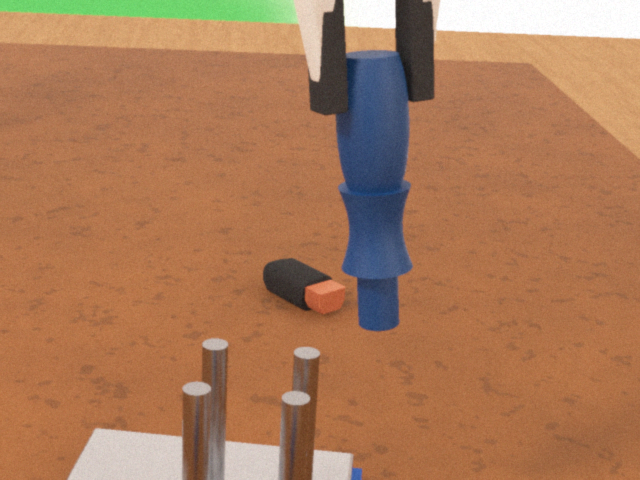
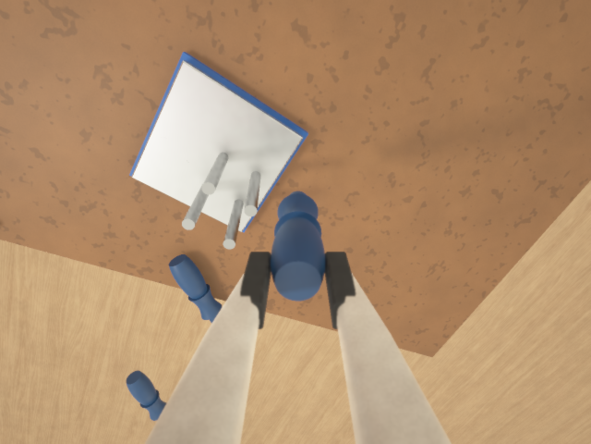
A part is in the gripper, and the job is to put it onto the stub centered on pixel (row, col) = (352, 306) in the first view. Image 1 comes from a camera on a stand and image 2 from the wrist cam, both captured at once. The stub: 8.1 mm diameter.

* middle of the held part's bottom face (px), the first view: [378, 323]
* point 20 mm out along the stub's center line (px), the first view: [310, 294]
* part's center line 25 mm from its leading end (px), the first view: [376, 251]
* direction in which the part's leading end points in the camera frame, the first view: [0.05, 0.95, 0.31]
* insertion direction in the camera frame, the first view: [-0.05, 0.93, 0.36]
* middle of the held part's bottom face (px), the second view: [297, 201]
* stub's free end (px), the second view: [250, 210]
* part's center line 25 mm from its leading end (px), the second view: [297, 216]
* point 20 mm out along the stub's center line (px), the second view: [248, 226]
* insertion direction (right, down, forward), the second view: [-0.06, -0.47, 0.88]
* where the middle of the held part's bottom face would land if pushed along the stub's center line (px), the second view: [297, 199]
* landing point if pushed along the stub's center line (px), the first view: [378, 328]

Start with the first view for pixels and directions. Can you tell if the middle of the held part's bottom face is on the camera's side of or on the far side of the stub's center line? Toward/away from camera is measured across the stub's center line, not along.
far side

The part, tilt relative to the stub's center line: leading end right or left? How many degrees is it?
6° right

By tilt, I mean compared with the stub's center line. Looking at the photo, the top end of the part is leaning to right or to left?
left

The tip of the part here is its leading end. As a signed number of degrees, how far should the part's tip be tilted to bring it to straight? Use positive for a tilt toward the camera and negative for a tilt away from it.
-3°

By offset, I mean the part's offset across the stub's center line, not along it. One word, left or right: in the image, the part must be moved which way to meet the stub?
left

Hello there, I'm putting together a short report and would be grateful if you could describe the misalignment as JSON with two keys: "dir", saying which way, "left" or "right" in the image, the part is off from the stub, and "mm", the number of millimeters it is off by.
{"dir": "right", "mm": 22.3}

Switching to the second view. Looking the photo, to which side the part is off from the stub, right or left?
Right

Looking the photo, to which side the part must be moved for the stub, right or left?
Left

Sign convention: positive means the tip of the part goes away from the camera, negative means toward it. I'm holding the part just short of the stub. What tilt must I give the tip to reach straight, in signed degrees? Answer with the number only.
-5

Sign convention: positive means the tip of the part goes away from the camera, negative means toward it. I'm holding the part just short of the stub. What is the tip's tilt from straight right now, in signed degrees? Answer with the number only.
5

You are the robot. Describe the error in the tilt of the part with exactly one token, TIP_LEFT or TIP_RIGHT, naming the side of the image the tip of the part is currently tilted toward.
TIP_RIGHT

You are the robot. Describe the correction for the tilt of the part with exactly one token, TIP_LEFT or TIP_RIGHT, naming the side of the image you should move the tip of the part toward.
TIP_LEFT
